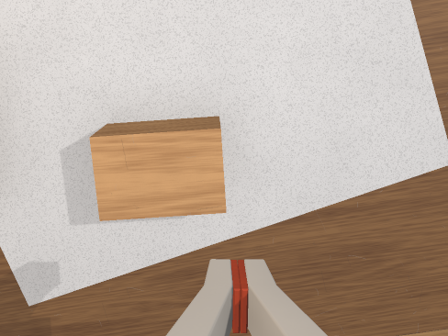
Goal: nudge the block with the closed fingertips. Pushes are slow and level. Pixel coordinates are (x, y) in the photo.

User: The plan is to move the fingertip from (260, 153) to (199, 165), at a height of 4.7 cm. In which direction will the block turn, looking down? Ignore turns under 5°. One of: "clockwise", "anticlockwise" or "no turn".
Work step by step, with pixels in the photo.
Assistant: In the photo, it goes mostly left.
The center of mass is at (163, 165). Projected to the push's height, it's at (159, 173).
The push's line passes through the center of mass.
Pushing left, through the center of mass, slides it with almost no turn.
Answer: no turn
